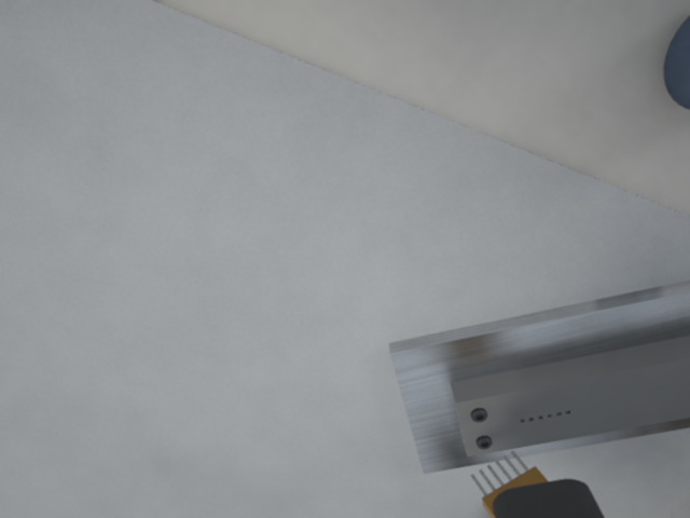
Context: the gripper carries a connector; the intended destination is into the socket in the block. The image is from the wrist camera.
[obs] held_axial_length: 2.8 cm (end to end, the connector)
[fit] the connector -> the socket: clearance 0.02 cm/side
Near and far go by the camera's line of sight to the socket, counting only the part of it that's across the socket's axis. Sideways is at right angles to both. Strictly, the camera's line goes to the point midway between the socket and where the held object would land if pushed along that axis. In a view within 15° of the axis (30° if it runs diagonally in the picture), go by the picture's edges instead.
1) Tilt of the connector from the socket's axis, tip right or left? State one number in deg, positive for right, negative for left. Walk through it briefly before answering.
Tip at x=492, y=463
10 mm back along its center line: x=517, y=496
If it were straight, that would be at x=503, y=498
The difference has a component of 13.4 px right
At about 4.12 px/mm, that's 13.4 / 4.12 = 3.3 mm
Its rear end leans asin(3.3 / 10) = 19° that way, so its tip points left
Answer: -19
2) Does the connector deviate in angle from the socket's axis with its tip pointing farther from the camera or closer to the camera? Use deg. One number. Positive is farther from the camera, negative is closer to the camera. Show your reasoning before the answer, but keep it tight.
If it were straight, the connector would be seen about 53° from end-on
It's seen about 64° from end-on
Its rear end leans 64 - 53 = 11° farther from the camera, so its tip points closer to the camera
Answer: -11
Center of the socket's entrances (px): x=545, y=417
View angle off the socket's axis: 50 degrees
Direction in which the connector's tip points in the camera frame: [-0.37, -0.44, 0.82]
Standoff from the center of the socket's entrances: 10.6 mm
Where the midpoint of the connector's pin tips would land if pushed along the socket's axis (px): x=481, y=431
